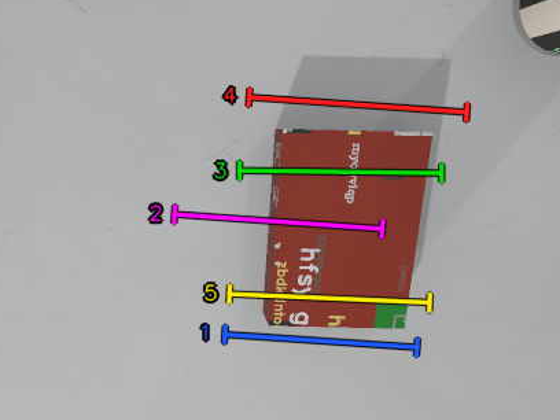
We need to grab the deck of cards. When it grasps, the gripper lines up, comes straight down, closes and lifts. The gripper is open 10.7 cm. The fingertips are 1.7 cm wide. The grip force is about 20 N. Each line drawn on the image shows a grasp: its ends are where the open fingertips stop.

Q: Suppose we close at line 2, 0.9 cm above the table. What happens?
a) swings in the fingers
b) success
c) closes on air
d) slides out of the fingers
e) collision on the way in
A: e
